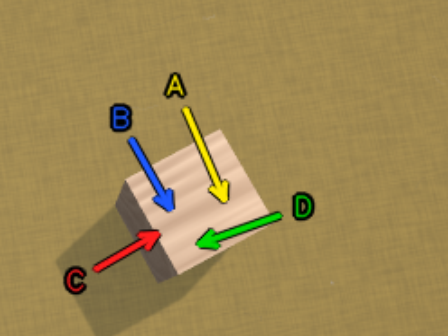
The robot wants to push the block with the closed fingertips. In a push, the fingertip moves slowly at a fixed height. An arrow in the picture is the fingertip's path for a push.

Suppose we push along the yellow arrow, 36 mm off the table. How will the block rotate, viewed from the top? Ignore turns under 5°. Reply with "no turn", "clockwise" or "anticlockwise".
clockwise
